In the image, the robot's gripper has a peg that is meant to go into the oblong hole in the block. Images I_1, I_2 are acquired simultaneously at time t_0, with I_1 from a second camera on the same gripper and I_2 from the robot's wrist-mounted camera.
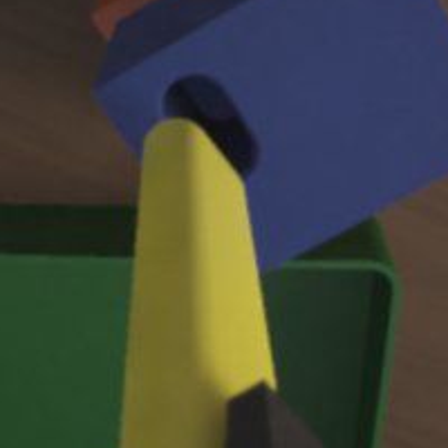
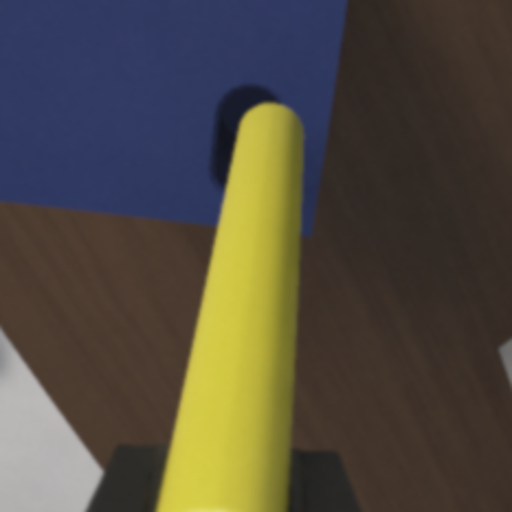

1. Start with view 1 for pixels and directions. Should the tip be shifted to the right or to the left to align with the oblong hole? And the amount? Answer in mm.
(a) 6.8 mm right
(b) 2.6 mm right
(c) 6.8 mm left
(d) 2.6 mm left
b

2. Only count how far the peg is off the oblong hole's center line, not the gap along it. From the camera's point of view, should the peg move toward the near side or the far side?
Toward the near side.

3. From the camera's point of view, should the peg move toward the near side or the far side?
Toward the near side.

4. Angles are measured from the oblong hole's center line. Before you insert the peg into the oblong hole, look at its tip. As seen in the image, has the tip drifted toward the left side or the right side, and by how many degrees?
The left side, 1.8 degrees

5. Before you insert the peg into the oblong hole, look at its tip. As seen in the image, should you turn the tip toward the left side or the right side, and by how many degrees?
The right side, 1.8 degrees

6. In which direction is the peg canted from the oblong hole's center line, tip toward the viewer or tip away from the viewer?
away

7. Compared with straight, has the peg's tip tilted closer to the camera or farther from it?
Farther from the camera.

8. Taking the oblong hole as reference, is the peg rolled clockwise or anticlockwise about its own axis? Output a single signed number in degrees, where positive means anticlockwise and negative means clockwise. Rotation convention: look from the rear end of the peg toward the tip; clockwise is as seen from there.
4.7
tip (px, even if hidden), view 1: (194, 169)
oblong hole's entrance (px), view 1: (208, 130)
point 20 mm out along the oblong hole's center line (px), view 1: (208, 170)
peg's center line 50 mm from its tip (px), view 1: (200, 299)
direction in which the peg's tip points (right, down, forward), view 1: [0.00, -0.38, 0.93]
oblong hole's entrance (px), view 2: (248, 145)
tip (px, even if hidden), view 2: (270, 159)
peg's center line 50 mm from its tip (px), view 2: (254, 291)
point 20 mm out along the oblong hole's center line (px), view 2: (246, 184)
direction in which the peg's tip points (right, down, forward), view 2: [0.11, -0.42, 0.90]
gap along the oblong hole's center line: 10.9 mm
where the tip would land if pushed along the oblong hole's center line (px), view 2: (270, 139)
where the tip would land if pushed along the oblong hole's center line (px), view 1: (194, 147)
